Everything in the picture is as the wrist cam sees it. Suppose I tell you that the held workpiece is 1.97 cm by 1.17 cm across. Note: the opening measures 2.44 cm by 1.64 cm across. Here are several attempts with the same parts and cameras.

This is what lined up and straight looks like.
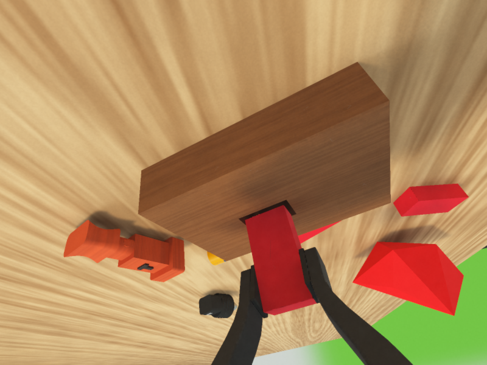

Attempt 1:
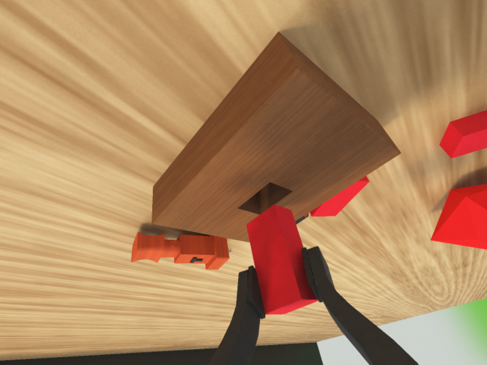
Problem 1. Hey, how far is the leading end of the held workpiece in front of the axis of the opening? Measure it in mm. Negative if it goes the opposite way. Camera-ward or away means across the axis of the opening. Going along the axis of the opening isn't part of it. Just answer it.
+0.5
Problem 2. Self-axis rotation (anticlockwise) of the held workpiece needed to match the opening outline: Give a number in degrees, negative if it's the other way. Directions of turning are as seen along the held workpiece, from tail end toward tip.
0
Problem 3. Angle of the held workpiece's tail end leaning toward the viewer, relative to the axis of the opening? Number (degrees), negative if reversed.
0
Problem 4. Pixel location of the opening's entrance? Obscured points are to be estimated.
(264, 199)

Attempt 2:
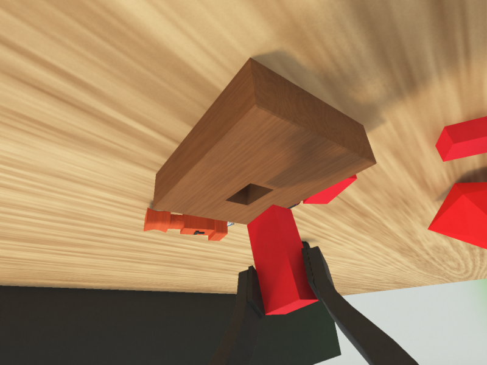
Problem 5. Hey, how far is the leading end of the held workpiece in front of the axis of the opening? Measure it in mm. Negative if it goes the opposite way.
+14.6
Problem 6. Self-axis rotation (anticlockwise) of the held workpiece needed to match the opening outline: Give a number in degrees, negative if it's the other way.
+2
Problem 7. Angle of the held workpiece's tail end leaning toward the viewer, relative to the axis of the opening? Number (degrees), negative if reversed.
+9
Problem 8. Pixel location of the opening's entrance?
(248, 195)

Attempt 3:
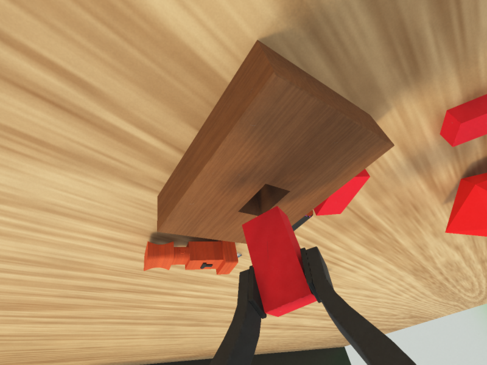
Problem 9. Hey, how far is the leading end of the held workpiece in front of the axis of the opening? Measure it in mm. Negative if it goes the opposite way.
+1.4
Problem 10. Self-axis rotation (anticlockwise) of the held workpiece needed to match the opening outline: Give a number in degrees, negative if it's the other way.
+25
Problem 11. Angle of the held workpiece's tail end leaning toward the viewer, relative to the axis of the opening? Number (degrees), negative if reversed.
+2
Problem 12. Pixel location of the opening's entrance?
(263, 201)

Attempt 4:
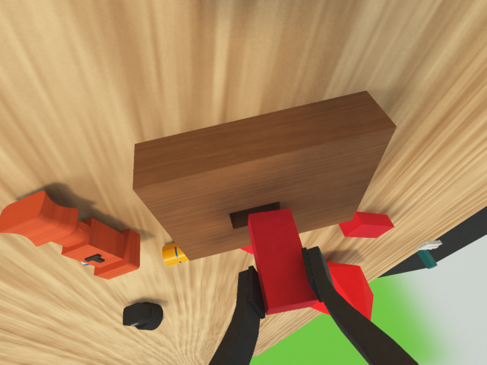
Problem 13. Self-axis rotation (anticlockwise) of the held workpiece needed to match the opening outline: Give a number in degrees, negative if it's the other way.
+7
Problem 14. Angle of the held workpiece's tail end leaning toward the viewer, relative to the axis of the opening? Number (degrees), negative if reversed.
0
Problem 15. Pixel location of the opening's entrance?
(255, 215)

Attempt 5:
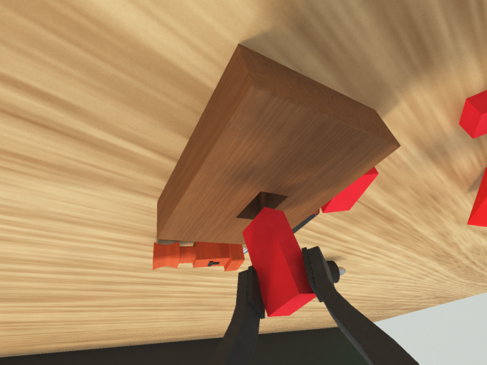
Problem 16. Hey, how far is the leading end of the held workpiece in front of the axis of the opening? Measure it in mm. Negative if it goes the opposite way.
-1.5
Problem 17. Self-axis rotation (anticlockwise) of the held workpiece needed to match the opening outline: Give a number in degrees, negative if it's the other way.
+5
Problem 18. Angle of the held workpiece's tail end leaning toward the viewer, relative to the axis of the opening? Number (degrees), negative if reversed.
+7
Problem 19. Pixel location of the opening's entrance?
(261, 207)
